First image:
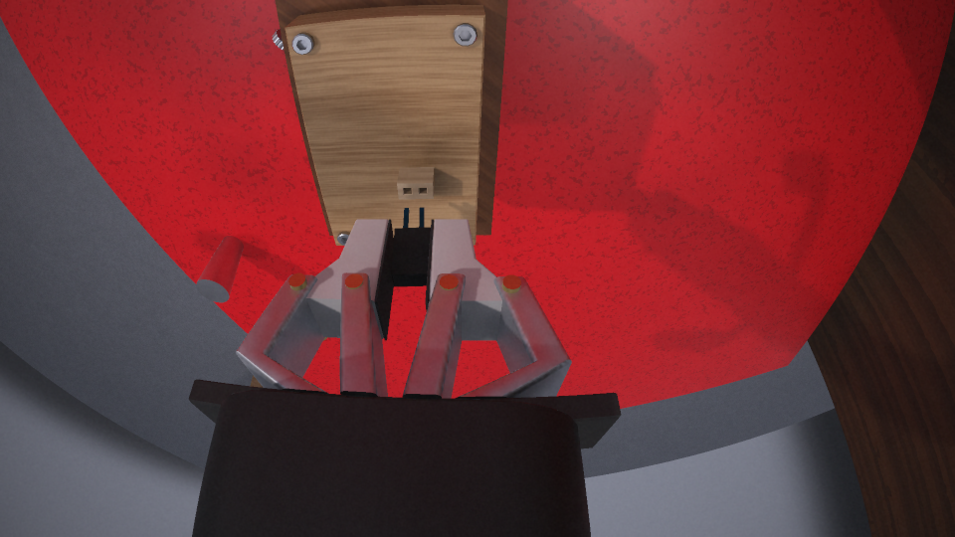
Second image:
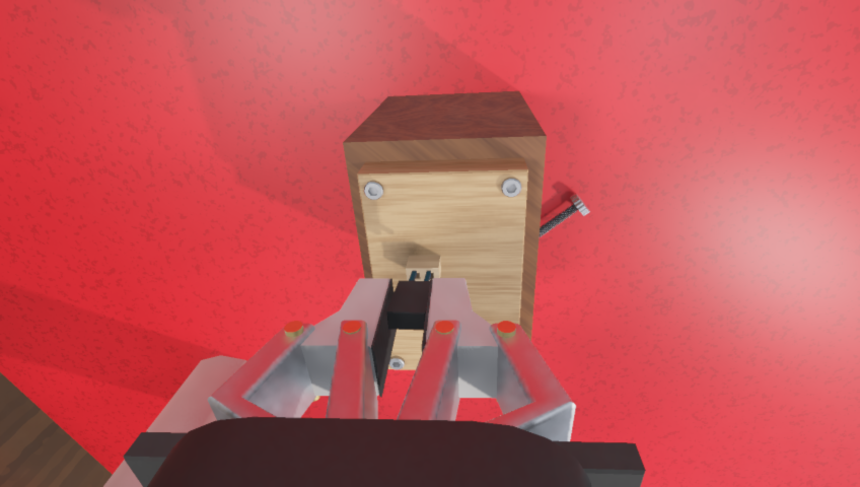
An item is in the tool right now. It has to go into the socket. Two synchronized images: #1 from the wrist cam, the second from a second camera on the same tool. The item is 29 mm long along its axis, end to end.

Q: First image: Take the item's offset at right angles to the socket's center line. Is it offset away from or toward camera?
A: Away
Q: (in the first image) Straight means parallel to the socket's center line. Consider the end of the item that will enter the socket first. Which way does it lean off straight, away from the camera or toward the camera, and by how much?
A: Toward the camera, 3°
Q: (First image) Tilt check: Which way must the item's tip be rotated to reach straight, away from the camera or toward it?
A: The tip must be rotated 3° away from the camera.
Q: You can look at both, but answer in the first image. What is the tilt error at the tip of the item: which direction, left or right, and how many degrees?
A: Left, 3°
